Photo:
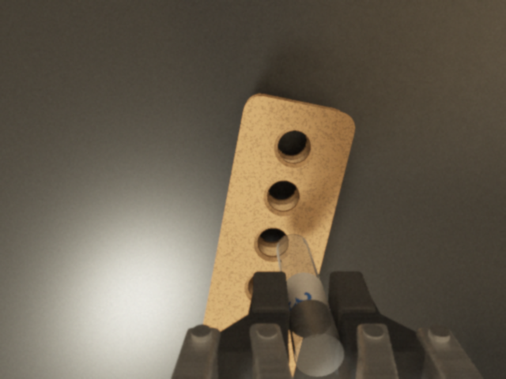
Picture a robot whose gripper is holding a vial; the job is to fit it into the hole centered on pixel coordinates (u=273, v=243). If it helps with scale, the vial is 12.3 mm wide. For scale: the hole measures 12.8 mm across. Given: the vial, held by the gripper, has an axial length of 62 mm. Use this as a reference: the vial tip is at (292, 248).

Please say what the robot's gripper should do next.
Tilt the vial's back end 3° nearer to the camera, pivoting on its tip. Move the vial 7 mm to the left and 1 mm further from the camera. Then slide it straight in.
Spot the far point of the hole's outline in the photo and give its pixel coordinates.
(275, 258)
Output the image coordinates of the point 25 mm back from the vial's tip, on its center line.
(300, 280)
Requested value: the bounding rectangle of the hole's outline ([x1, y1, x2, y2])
[257, 228, 289, 258]
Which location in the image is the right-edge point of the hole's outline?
(289, 242)
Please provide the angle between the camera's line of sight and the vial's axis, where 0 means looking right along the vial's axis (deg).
25
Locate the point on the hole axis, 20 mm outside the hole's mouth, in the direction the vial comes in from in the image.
(274, 264)
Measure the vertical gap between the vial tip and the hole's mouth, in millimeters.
11
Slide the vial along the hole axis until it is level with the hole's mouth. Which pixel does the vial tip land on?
(290, 238)
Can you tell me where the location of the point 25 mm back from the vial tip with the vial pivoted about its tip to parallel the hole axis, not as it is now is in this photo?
(297, 277)
